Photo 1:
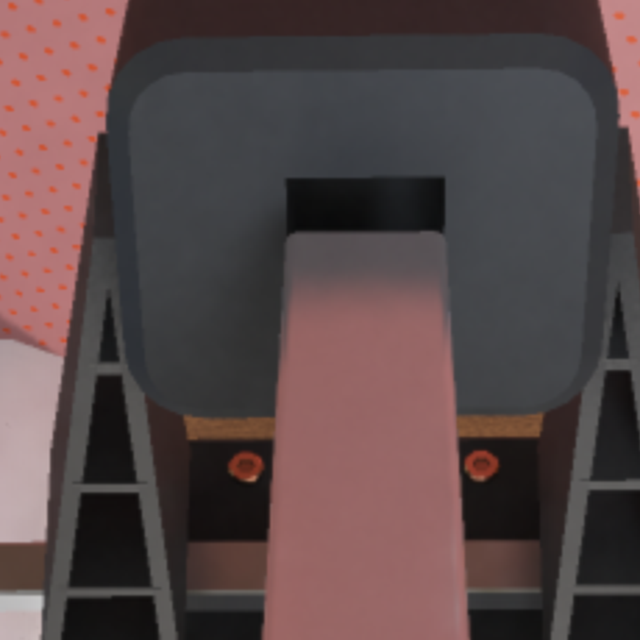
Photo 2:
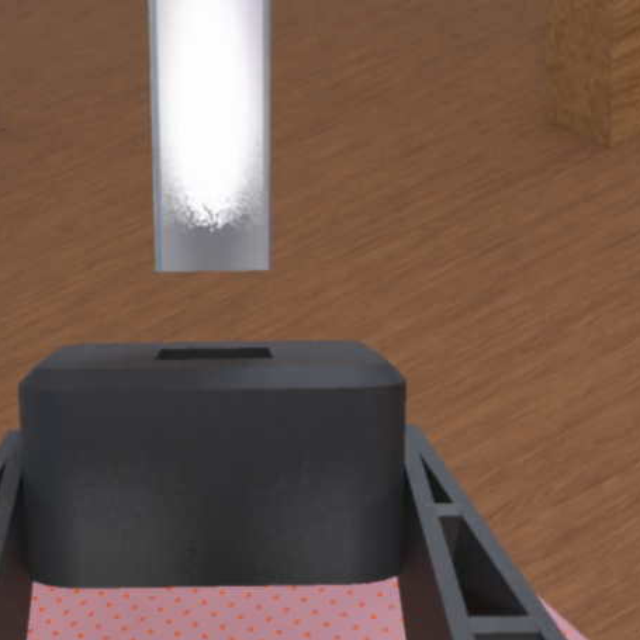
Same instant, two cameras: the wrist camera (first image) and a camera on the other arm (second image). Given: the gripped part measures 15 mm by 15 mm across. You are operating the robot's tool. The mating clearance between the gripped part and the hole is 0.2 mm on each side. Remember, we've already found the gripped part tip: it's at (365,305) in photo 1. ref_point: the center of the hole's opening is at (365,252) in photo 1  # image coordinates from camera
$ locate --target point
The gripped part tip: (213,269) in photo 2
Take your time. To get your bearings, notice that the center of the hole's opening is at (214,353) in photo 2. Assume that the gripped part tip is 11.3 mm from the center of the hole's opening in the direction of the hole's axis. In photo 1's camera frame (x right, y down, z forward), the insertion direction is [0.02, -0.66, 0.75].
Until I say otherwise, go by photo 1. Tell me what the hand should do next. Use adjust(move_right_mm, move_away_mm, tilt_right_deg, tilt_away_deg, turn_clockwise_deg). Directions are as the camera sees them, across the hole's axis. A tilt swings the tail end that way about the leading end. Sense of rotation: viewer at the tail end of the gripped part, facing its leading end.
adjust(0.0, 0.0, 0, 0, 0)
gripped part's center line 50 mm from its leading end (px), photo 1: (366,605)
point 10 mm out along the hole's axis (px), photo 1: (365,299)
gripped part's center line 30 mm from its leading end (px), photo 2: (210,31)
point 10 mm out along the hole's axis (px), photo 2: (213,279)
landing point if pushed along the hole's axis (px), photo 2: (214,353)
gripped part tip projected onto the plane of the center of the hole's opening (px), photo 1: (365,252)
